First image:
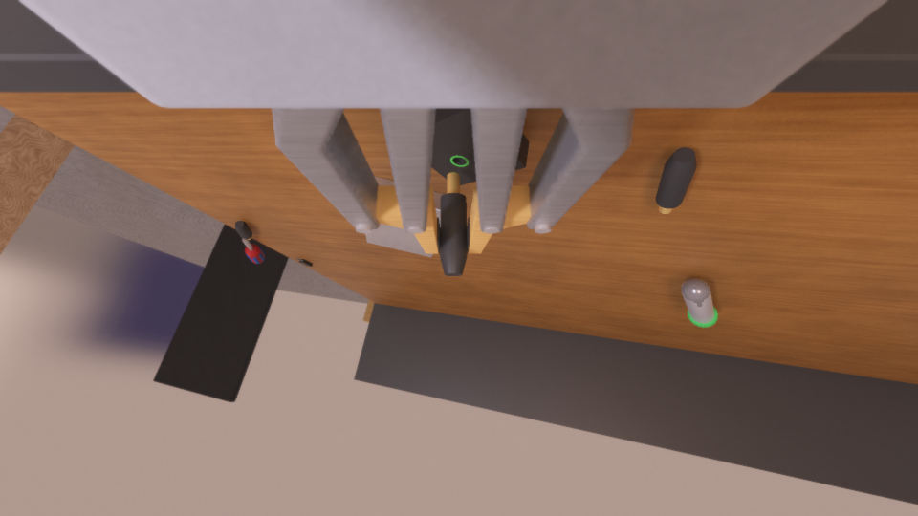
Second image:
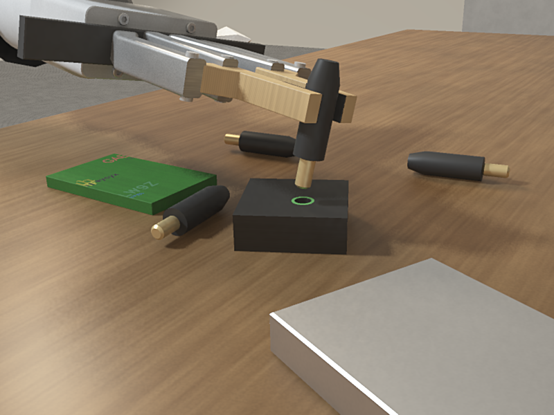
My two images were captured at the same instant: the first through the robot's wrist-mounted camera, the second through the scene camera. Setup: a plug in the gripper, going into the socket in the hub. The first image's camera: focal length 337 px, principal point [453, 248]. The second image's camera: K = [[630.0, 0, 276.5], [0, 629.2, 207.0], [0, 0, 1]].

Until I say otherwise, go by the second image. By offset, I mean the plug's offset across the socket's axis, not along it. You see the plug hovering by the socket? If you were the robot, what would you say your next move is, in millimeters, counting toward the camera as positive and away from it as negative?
-2.0 mm

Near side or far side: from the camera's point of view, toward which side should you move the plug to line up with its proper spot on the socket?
Far side

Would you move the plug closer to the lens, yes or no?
No

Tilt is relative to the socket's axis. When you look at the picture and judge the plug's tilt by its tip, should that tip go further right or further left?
The tip should go further right.

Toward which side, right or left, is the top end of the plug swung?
right

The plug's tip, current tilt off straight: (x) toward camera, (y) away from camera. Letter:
x

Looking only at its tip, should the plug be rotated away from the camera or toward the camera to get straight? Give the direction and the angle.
Away from the camera, 3°
